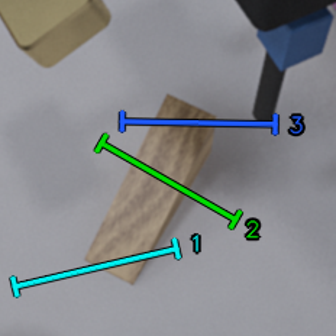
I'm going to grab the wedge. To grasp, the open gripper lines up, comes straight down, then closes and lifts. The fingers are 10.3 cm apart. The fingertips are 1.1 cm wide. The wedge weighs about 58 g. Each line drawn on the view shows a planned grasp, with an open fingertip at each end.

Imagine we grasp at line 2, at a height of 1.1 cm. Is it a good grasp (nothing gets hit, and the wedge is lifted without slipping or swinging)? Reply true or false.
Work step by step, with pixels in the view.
Open fingertips: (101, 143) and (235, 219)
Way in: clear.
The fingers overlap it by 2.3 cm from their tips.
Width at the pads: 3.4 cm
Once gripped, the pads press on it head-on.
Weight: about 58 g
Center of mass: (161, 174), 0.0 cm horizontally from the middle of where it's gripped
The pads can hold that.
Answer: true
